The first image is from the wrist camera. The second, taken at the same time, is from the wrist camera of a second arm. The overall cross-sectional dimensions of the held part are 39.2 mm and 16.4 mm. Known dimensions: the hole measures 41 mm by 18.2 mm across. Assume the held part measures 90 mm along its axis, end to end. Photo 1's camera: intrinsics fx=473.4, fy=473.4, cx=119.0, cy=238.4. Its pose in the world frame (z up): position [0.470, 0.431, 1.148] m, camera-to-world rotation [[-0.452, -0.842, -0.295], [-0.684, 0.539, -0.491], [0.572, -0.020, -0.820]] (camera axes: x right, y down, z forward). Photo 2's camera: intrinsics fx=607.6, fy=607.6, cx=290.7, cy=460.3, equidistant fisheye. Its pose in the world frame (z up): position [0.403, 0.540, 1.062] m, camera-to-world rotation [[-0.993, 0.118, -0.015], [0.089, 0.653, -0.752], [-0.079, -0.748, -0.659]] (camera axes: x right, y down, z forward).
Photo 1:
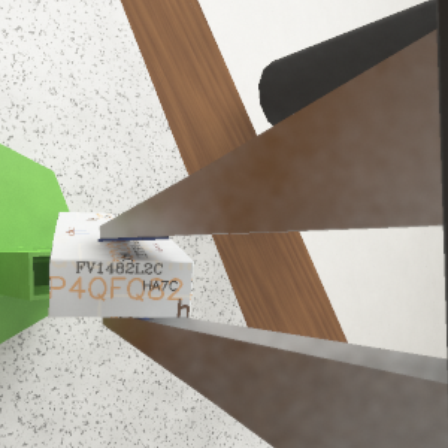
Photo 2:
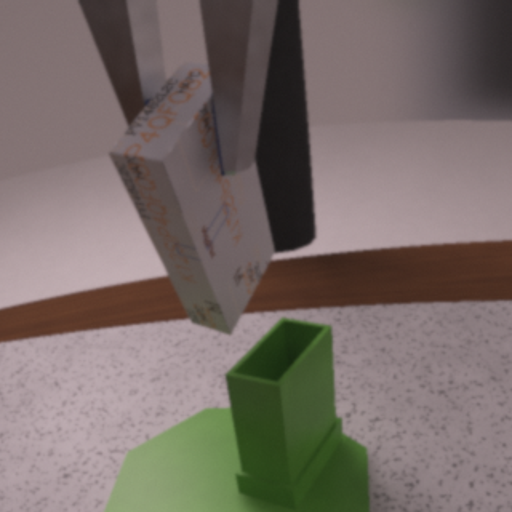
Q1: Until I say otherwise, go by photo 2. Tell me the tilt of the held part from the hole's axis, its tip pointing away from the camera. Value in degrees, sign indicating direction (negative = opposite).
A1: 31

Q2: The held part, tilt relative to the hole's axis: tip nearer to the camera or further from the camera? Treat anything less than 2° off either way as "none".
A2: Further

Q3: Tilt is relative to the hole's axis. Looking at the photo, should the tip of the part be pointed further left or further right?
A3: It should be pointed further left.

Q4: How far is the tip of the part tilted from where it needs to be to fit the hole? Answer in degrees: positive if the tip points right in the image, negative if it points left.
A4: +5°

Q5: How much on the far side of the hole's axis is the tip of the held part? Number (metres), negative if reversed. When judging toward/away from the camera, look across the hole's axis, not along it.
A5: 0.014
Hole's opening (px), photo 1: (72, 273)
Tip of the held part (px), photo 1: (101, 230)
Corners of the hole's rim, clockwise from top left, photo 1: (32, 256), (106, 253), (107, 288), (33, 295)
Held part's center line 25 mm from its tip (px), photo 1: (105, 241)
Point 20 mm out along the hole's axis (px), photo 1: (93, 275)
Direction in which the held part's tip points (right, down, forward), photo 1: [-0.10, -0.20, 0.98]
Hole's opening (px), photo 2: (281, 348)
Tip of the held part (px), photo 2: (234, 287)
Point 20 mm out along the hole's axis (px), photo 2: (276, 301)
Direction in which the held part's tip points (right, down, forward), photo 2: [0.10, 0.29, 0.95]
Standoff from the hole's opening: 0.021 m
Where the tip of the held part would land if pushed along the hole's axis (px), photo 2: (240, 335)
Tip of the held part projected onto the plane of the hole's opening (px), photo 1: (78, 232)

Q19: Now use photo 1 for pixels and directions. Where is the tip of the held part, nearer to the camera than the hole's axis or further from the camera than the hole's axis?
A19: Further

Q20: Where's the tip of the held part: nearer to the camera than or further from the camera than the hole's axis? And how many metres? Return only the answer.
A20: 0.004 m further
